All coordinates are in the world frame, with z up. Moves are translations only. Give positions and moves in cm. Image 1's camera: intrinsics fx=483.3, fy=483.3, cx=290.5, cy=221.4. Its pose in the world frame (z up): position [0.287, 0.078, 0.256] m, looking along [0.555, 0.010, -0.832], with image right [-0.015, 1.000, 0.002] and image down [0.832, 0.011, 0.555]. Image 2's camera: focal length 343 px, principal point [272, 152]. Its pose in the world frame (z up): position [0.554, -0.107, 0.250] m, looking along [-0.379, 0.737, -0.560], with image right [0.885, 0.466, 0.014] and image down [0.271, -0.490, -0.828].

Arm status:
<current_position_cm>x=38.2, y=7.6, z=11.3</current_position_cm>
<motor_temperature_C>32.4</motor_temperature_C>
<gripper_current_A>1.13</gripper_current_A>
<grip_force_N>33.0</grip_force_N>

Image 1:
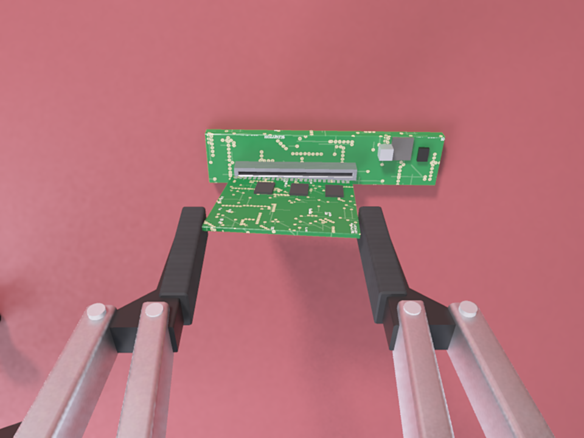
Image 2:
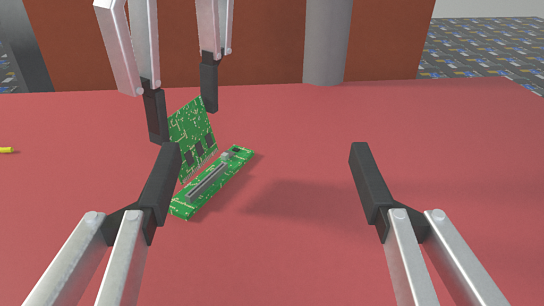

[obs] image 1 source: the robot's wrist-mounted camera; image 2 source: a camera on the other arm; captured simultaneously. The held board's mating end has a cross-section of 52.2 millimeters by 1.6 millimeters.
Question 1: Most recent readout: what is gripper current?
1.13 A
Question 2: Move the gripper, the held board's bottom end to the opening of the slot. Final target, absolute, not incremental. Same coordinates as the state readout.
x=38.6, y=7.8, z=10.0
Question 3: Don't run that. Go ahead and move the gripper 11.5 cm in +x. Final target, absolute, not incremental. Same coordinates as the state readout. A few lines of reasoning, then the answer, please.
Now at x=38.2, y=7.6, z=11.3
Move by x=11.5, y=0.0, z=0.0
x: 38.2 + 11.5 = 49.7
y: 7.6 + 0.0 = 7.6
z: 11.3 + 0.0 = 11.3
=> x=49.7, y=7.6, z=11.3
